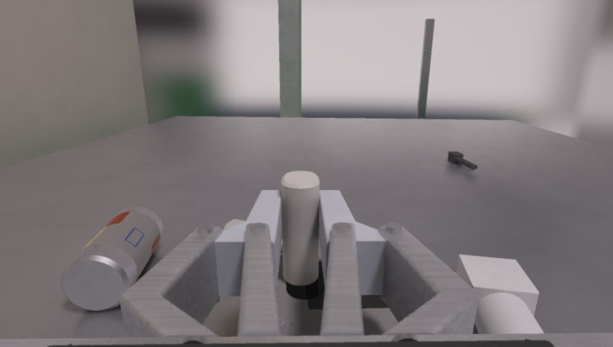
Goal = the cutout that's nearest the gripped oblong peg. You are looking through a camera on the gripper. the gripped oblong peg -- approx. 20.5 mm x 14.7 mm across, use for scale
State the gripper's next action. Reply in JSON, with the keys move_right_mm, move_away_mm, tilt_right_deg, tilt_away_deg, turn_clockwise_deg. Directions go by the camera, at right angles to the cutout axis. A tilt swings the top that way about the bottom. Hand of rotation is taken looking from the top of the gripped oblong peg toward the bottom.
{"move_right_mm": 1.6, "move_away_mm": -6.9, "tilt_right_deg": 0, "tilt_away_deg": 0, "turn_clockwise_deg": -1}

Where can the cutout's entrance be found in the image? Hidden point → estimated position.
x=304, y=283

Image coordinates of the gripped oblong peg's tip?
x=300, y=273

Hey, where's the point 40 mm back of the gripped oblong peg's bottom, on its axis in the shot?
x=300, y=184

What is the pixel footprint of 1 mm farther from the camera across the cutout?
1.4

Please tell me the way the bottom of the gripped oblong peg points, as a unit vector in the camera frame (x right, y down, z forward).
[0.00, 0.96, 0.29]

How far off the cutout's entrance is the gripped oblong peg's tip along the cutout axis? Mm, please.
0.1 mm

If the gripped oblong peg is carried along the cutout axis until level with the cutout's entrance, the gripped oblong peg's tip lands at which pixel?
x=300, y=273

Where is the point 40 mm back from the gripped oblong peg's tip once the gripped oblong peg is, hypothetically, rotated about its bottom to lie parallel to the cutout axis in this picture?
x=300, y=184

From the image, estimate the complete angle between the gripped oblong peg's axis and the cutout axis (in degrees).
0 deg

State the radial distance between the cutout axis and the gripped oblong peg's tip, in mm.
7.1 mm
